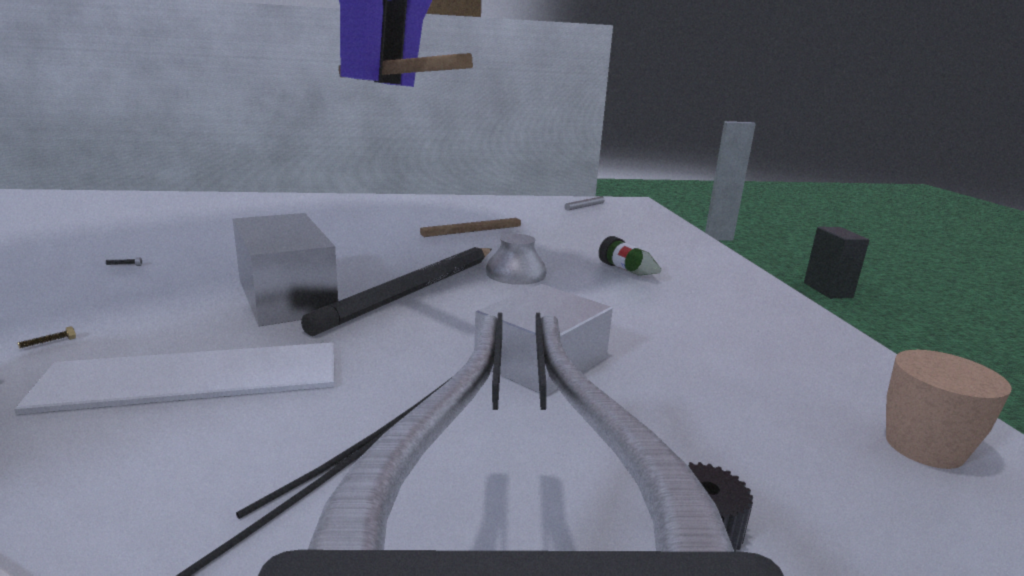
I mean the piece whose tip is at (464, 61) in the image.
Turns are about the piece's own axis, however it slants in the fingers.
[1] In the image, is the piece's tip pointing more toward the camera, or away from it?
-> toward

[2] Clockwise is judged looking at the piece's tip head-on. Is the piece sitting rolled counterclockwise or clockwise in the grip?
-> counterclockwise

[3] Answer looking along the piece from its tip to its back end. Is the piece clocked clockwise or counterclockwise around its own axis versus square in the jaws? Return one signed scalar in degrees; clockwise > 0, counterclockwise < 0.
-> -12
